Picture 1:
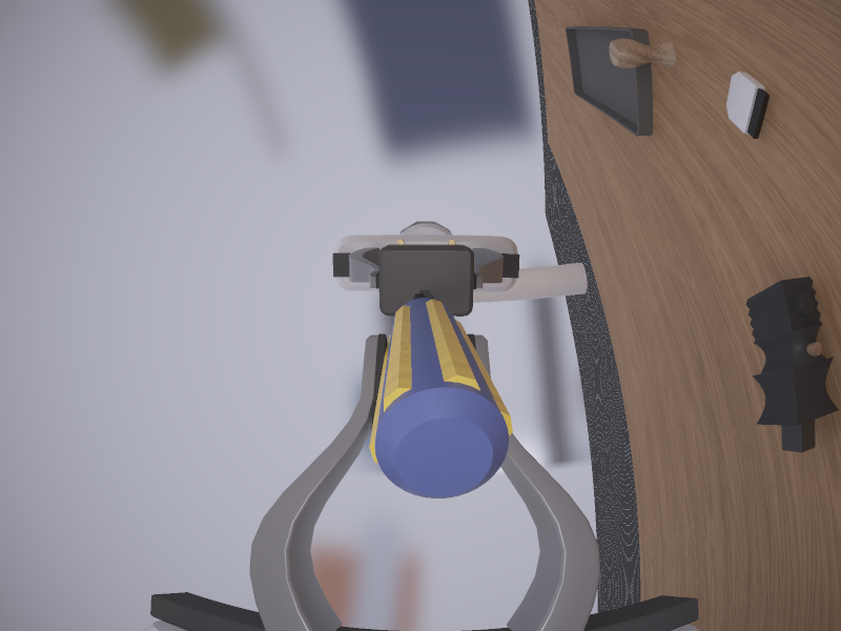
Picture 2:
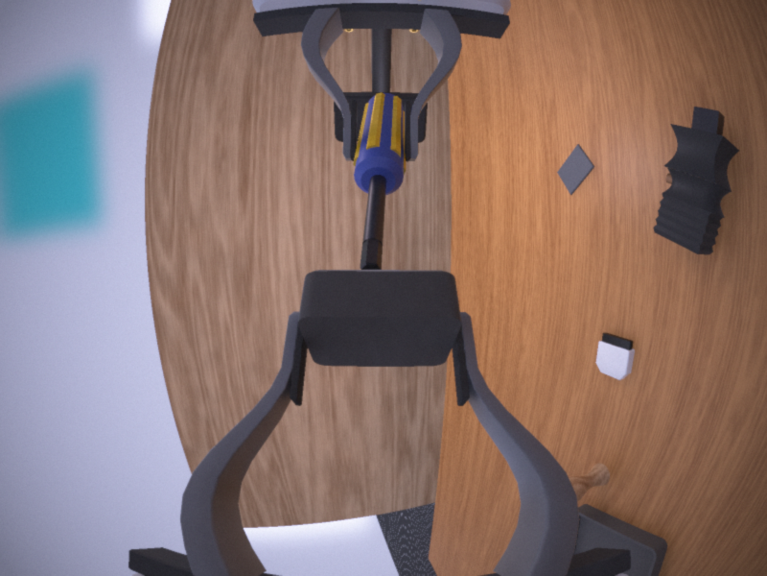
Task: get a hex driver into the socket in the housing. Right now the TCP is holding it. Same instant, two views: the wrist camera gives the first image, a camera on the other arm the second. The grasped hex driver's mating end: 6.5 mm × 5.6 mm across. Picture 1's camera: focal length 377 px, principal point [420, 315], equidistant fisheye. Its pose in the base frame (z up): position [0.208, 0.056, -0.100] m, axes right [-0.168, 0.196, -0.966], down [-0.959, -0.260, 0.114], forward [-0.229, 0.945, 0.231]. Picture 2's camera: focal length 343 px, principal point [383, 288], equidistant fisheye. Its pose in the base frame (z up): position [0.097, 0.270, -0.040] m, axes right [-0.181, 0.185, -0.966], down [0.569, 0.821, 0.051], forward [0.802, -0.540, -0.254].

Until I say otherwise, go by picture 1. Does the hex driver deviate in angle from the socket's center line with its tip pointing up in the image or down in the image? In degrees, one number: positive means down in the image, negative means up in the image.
0
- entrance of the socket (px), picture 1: [425, 297]
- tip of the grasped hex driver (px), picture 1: [419, 300]
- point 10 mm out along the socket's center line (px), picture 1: [425, 302]
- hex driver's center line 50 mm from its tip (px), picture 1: [424, 331]
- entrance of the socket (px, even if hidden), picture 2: [378, 284]
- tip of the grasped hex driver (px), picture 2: [370, 270]
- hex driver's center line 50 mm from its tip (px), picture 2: [379, 172]
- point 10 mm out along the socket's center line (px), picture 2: [378, 258]
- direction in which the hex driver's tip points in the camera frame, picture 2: [-0.04, 0.81, -0.58]
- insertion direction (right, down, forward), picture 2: [0.00, 0.82, -0.58]
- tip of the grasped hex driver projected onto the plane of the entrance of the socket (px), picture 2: [370, 284]
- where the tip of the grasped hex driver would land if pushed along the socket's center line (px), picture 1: [419, 297]

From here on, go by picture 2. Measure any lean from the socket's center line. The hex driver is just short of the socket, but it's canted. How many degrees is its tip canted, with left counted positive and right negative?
+3°

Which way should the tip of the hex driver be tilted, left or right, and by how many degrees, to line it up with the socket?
Right, 3 degrees
